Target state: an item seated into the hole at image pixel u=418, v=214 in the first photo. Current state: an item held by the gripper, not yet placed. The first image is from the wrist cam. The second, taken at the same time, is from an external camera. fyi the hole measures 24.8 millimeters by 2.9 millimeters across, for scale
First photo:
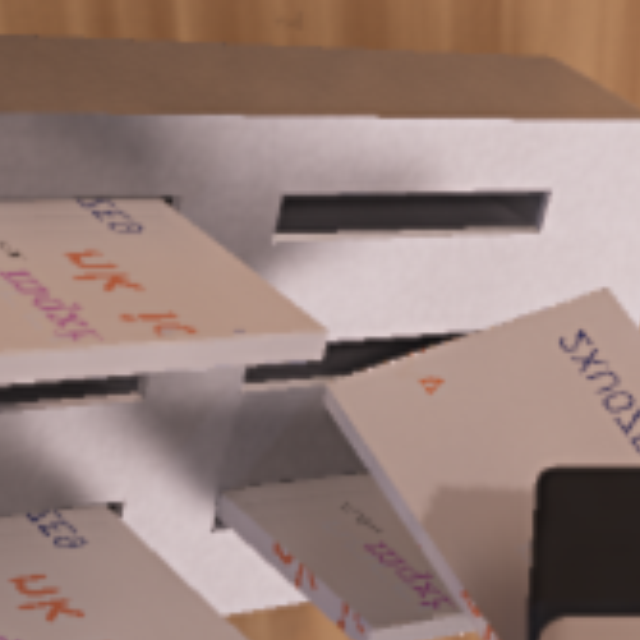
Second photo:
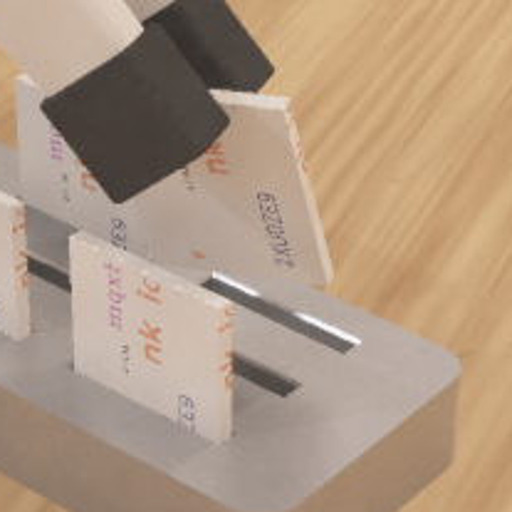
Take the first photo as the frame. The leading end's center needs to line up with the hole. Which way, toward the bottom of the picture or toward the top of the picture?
up
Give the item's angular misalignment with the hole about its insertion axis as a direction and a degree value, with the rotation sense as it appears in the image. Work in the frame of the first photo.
anticlockwise 19 deg
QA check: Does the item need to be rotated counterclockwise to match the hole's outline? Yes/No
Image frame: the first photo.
No
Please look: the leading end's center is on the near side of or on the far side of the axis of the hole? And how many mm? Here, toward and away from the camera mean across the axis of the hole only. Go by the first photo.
far side, 2.2 mm
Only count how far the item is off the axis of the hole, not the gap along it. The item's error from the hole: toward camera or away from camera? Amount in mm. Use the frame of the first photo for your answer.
Away from camera, 2.2 mm.
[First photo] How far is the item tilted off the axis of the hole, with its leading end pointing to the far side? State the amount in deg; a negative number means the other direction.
-10
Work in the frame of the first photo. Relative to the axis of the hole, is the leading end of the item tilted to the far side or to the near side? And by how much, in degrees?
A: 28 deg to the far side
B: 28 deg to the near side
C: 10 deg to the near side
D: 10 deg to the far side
C
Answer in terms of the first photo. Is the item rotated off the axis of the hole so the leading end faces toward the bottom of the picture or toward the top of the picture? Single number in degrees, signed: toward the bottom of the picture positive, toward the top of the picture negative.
-16
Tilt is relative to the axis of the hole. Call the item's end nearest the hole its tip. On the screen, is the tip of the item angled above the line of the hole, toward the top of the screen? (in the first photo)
Yes
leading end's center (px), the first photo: (468, 341)
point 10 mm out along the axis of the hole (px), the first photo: (500, 271)
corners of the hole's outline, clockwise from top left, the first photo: (285, 198), (547, 194), (537, 229), (277, 237)
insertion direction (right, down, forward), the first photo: [-0.65, -0.51, 0.56]
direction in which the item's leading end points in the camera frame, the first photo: [-0.54, -0.75, 0.38]
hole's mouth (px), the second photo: (276, 311)
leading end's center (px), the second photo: (243, 269)
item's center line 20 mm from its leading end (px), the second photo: (211, 162)
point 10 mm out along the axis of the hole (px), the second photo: (277, 248)
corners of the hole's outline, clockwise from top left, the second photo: (198, 283), (212, 273), (357, 341), (343, 351)
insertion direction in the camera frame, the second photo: [-0.08, 0.87, 0.48]
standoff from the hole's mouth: 9.4 mm
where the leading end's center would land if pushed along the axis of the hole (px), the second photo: (243, 329)
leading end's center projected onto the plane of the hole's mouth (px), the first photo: (394, 286)
